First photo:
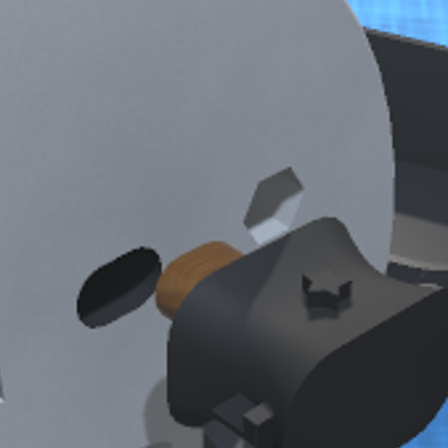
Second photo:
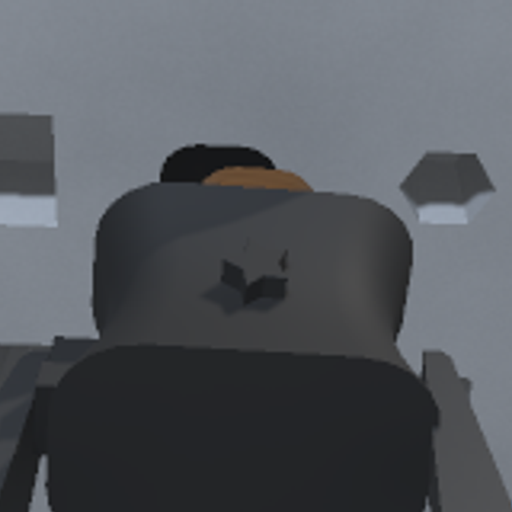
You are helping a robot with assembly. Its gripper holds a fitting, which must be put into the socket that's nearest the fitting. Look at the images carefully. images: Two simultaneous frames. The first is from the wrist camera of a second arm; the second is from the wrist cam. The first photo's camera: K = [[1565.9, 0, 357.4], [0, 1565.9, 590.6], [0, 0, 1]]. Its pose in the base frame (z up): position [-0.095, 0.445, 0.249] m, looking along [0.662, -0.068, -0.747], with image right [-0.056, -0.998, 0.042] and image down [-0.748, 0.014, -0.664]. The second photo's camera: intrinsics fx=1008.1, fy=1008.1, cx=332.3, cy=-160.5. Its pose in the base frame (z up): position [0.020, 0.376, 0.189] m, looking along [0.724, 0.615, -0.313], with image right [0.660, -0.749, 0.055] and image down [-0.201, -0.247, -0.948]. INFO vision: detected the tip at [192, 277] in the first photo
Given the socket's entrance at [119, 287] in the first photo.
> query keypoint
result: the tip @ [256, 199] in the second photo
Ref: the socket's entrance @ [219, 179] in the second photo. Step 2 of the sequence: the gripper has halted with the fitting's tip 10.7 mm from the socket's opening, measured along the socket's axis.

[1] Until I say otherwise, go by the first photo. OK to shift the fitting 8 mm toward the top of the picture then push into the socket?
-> No. That move goes the wrong way. Turn the fitting 3.2° counterclockwise, as seen from its back end. Shift the fitting 8 mm toward the bottom of the picture. Then guide it straight in.
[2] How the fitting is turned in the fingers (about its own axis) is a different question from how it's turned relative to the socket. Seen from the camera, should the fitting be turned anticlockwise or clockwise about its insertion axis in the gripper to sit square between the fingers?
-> Anticlockwise
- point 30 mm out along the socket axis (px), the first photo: [249, 381]
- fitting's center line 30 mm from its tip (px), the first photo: [333, 370]
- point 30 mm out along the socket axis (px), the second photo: [193, 343]
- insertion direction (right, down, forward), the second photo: [-0.01, -0.31, 0.95]
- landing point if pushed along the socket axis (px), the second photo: [261, 150]
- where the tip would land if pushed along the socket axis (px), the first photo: [147, 245]
